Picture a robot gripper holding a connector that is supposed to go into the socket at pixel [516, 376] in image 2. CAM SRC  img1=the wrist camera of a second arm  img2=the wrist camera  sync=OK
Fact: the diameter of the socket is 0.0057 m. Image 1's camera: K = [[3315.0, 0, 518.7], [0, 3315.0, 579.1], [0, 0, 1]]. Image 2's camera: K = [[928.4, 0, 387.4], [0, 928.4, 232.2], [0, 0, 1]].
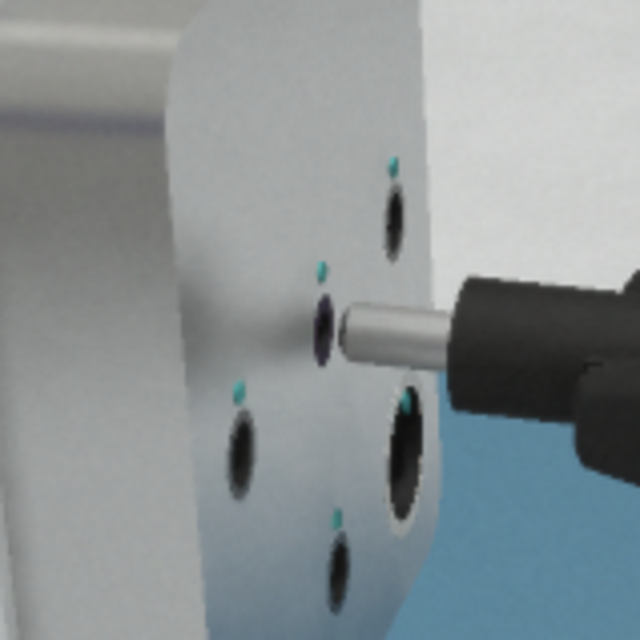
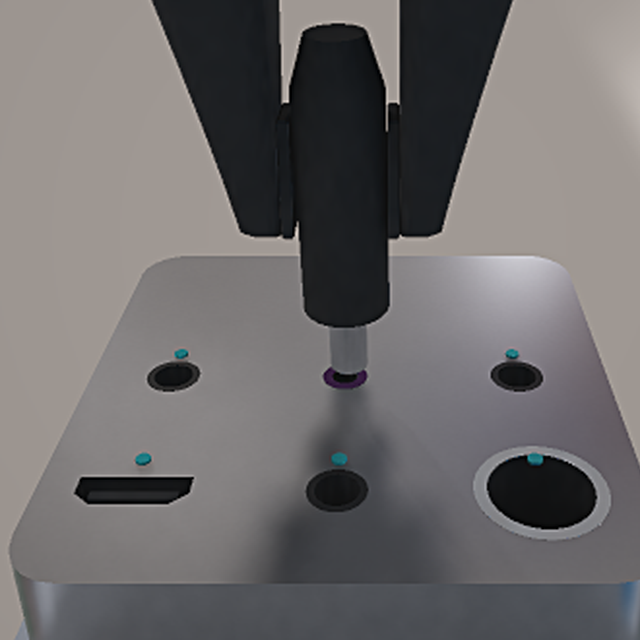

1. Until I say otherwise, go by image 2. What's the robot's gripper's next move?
Tilt the connector's rear end 2° to the far side, pivoting on its tip. Shift the connector 24.7 mm right and 1.7 mm to the far side. Then guide it straight in.
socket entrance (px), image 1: (394, 223)
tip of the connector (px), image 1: (344, 331)
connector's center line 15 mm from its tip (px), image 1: (507, 348)
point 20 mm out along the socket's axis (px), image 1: (599, 235)
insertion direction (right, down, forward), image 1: [-0.98, -0.08, 0.20]
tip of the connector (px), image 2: (349, 367)
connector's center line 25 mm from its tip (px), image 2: (342, 215)
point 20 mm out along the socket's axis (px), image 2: (525, 256)
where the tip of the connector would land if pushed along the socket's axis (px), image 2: (349, 377)
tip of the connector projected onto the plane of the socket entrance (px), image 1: (325, 329)
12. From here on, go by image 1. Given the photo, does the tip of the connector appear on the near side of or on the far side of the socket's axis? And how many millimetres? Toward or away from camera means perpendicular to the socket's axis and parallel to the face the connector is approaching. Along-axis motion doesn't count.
near side, 22.5 mm
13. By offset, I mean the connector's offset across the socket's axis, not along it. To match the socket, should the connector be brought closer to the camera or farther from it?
Farther
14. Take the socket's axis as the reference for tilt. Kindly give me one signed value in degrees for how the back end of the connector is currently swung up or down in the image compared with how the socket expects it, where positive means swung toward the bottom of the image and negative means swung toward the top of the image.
+2°
